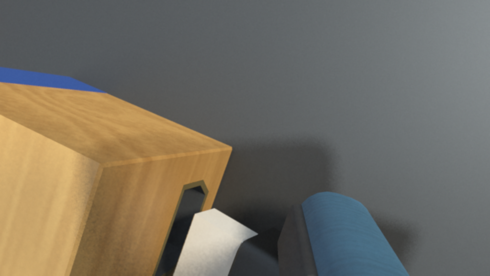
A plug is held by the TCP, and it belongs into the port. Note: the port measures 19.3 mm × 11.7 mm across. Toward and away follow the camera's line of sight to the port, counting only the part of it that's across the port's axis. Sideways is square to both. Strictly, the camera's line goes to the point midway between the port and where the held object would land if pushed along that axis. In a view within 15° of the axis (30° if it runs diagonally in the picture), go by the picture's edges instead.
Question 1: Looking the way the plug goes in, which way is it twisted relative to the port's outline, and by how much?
Counterclockwise, 3°
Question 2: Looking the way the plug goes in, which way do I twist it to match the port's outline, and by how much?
Clockwise, 3°
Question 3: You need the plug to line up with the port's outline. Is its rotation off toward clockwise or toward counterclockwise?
It's off toward counterclockwise.
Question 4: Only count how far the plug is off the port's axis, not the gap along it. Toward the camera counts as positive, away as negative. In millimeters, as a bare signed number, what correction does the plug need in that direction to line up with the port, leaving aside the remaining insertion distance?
1.6
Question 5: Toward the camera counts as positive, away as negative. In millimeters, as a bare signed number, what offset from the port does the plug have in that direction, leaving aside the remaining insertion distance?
-1.6
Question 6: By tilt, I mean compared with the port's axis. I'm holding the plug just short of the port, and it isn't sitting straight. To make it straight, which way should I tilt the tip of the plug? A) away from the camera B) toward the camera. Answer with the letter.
B
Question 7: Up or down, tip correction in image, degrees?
Down 5°
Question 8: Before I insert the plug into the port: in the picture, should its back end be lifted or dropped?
Lifted
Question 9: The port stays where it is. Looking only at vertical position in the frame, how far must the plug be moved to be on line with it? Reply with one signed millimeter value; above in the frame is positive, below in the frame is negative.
+2.4 mm
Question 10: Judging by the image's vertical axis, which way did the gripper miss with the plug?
Down
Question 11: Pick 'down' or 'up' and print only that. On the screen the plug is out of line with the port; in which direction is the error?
down
